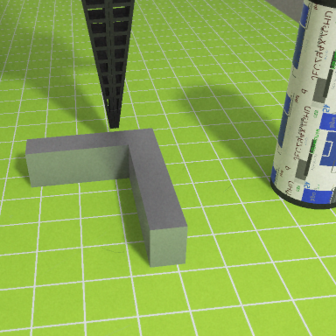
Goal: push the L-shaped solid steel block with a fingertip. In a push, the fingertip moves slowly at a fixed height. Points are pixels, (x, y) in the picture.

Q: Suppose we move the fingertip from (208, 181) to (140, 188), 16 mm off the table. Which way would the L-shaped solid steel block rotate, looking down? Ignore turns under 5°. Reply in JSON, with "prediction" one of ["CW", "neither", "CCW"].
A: {"prediction": "CW"}
